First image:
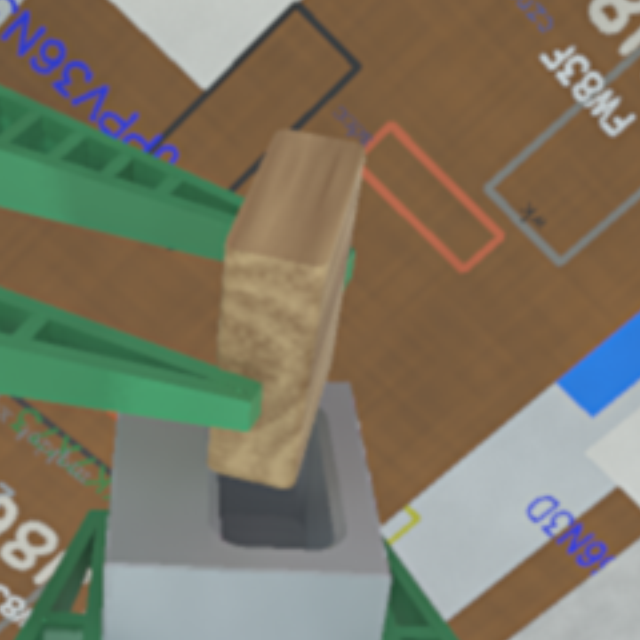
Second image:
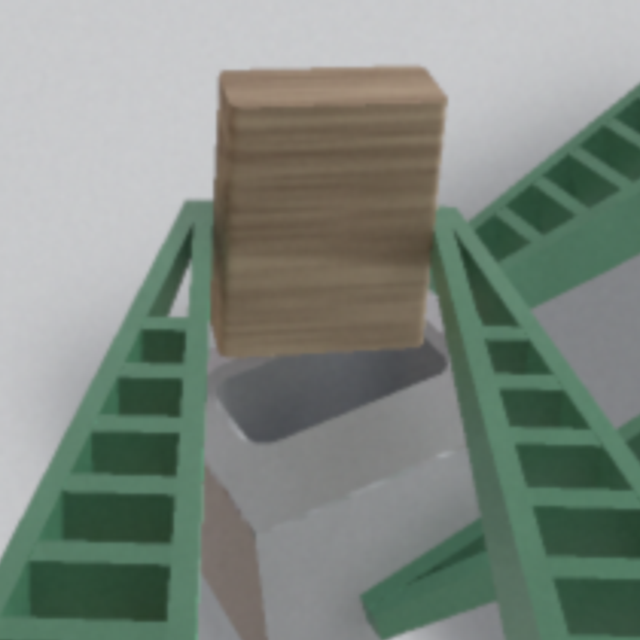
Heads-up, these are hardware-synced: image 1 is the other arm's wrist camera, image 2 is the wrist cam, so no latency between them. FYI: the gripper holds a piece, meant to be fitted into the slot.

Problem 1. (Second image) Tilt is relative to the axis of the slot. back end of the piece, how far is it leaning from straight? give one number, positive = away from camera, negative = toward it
+4°
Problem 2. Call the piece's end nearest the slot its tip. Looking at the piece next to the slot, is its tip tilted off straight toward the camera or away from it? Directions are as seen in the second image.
Its tip is tilted off toward the camera.
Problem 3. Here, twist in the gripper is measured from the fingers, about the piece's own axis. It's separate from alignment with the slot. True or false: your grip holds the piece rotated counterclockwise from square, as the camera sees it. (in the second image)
True
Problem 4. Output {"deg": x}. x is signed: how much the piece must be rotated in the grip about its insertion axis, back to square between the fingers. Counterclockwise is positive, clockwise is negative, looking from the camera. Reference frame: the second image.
{"deg": -10}
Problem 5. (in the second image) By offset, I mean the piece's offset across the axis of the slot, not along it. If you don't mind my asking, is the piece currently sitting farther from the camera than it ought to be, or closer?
closer
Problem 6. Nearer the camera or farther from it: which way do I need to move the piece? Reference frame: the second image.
Farther from it.
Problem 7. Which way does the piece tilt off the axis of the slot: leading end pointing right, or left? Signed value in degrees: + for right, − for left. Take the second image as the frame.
-8
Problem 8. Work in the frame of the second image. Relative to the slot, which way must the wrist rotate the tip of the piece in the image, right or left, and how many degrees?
Right, 8 degrees
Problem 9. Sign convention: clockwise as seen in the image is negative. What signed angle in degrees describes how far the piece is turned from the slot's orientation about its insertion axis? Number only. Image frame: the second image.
-16
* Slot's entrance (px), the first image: (272, 467)
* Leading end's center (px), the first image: (272, 408)
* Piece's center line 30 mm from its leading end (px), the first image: (297, 213)
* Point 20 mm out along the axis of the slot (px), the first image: (286, 333)
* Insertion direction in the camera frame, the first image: [-0.04, 0.88, 0.48]
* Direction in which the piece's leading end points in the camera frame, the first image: [-0.04, 0.79, 0.61]
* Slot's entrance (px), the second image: (330, 368)
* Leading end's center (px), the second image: (314, 327)
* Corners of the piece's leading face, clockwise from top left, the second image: (206, 308), (401, 298), (426, 347), (219, 358)
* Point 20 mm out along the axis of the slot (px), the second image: (318, 236)
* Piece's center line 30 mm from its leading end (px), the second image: (330, 107)
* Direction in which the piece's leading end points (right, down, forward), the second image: [-0.04, 0.94, 0.33]
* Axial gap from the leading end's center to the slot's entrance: 7.6 mm
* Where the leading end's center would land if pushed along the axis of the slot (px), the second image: (318, 376)
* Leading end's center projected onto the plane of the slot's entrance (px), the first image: (267, 457)
